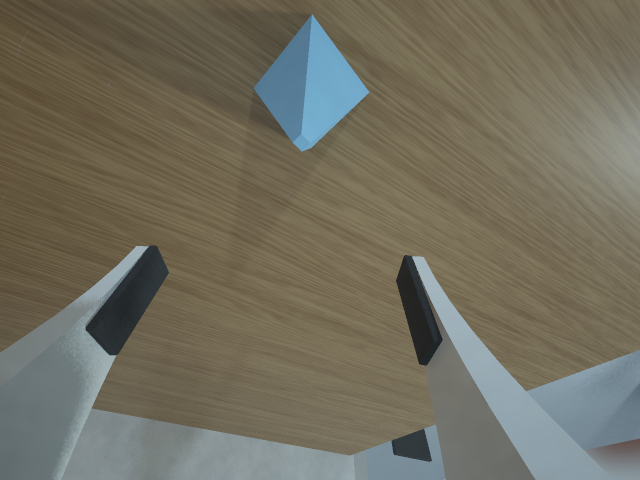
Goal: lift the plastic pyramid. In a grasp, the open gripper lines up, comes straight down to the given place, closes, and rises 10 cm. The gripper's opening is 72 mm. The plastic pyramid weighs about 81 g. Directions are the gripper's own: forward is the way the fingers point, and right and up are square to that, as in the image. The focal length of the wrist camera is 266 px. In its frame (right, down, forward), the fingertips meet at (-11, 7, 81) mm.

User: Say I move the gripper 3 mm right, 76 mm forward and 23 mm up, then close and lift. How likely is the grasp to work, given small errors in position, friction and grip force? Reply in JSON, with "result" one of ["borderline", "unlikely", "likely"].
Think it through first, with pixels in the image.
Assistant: Open fingertips: (229, 112) and (381, 119)
Their height above the table: 54 mm
Way in: clear.
The fingers overlap it by 40 mm from their tips.
Width at the pads: 33 mm
Once gripped, the pads press on it about 20° from head-on.
Weight: about 81 g
Center of mass: (309, 99), 1 mm horizontally from the middle of where it's gripped
The pads can hold that.
Answer: {"result": "likely"}

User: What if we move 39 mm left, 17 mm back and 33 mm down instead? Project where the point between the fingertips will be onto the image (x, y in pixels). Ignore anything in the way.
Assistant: (164, 366)

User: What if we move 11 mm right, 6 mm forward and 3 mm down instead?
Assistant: (317, 258)

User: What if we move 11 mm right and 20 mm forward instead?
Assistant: (320, 226)

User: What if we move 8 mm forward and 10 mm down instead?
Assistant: (286, 269)

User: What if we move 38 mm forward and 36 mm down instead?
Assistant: (295, 261)

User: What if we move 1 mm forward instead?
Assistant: (283, 260)

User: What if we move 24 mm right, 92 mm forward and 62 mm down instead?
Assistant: (336, 237)

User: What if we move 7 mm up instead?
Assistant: (281, 246)
